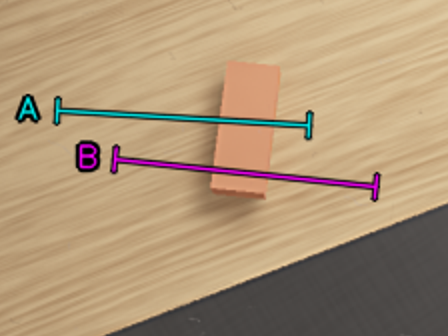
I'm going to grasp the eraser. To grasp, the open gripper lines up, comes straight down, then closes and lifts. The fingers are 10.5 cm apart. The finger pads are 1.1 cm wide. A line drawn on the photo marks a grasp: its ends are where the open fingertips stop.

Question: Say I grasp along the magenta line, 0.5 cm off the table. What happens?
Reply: It's held firmly, and lifts cleanly.
